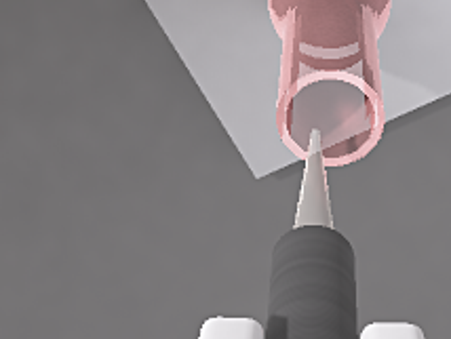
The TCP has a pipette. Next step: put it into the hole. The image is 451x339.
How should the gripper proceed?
It's lined up and straight, so slide it straight in.
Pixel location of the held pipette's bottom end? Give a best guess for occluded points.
(315,132)
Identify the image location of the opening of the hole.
(330,119)
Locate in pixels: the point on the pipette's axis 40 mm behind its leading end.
(312,313)
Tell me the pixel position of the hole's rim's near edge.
(330,78)
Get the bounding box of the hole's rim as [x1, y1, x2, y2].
[285, 79, 375, 158]
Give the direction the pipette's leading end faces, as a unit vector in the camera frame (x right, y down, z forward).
[0.04, -0.48, 0.88]
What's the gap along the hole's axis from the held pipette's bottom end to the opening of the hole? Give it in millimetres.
2 mm
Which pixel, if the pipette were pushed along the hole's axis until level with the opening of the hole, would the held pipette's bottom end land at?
(315,127)
